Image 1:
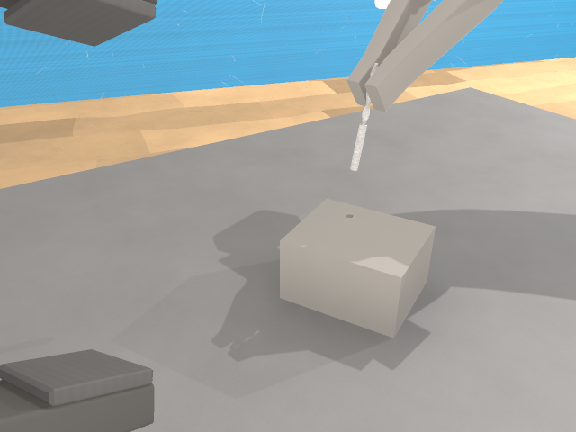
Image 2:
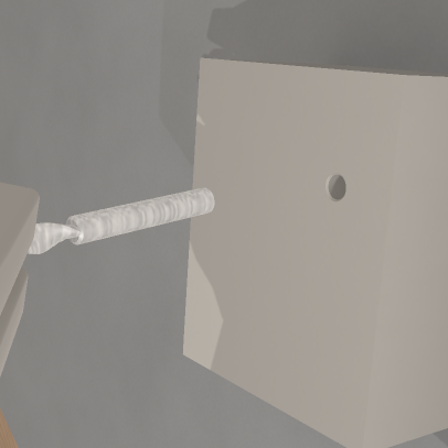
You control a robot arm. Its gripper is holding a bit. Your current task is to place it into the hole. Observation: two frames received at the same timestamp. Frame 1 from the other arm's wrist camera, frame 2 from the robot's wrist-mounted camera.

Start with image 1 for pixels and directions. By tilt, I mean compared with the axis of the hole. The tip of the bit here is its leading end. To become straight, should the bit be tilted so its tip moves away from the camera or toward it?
It should be tilted so its tip moves away from the camera.
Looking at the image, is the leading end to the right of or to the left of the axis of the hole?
right
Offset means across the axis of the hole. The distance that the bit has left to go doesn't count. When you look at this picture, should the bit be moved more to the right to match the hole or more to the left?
left
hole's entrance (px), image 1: (349, 215)
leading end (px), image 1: (353, 170)
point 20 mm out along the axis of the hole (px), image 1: (351, 180)
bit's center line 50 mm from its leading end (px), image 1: (375, 67)
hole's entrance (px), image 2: (335, 187)
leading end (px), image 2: (207, 199)
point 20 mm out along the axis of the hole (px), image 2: (236, 193)
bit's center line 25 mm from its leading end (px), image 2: (60, 233)
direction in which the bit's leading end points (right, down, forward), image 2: [0.72, -0.20, 0.66]
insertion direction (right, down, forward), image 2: [0.81, -0.09, 0.58]
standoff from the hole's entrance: 25.4 mm
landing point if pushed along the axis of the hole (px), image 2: (336, 191)
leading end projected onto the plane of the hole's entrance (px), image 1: (350, 215)
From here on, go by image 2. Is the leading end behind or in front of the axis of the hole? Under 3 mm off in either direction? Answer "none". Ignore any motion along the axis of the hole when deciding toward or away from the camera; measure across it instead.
none
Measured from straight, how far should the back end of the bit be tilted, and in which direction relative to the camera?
7°, away from the camera
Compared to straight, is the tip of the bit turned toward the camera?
No
